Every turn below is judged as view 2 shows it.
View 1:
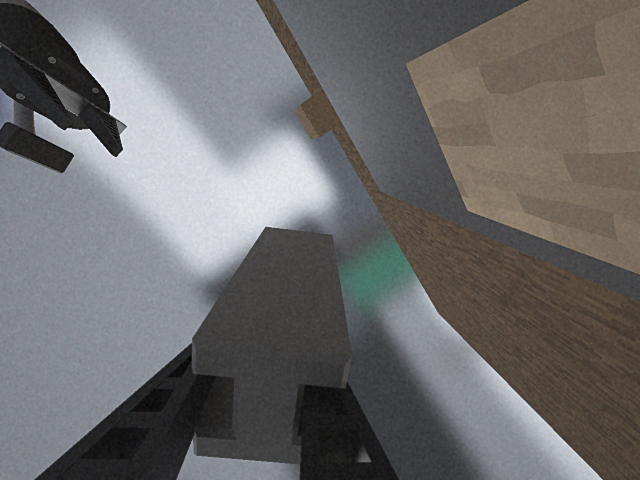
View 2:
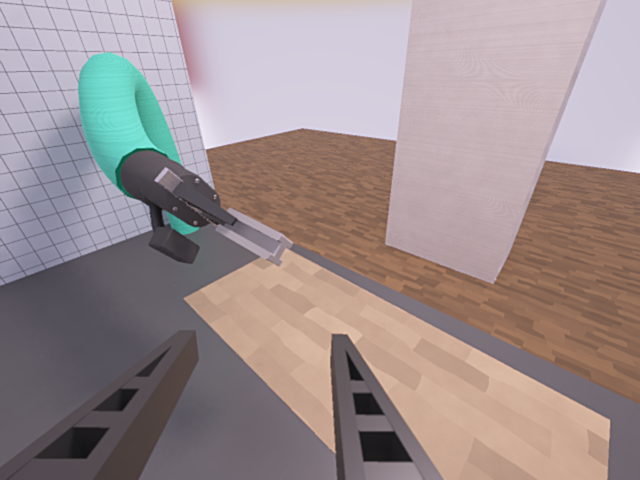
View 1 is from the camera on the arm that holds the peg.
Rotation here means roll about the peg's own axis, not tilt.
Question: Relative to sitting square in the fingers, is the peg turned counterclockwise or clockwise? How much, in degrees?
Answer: 5° counterclockwise
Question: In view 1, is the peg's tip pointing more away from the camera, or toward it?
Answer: away
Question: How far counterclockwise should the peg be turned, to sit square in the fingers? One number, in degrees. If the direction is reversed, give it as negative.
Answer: -5
